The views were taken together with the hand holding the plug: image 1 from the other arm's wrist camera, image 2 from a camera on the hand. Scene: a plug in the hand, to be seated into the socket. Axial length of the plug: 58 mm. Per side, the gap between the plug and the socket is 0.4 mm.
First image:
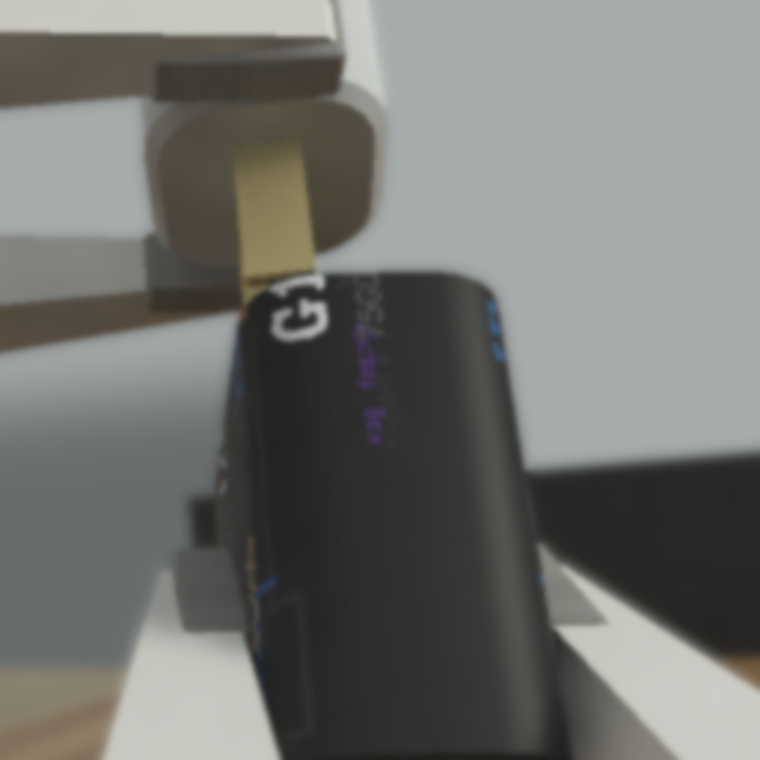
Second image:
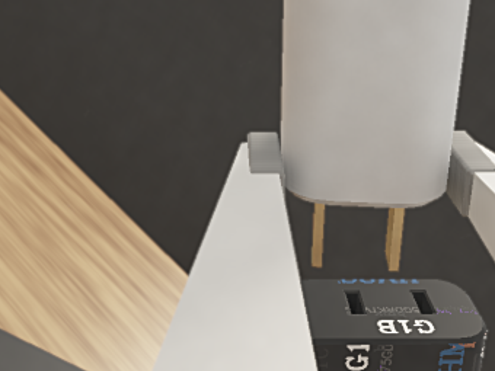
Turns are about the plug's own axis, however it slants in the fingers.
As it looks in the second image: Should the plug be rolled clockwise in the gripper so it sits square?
no

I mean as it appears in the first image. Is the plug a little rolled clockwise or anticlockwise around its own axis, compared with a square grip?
anticlockwise
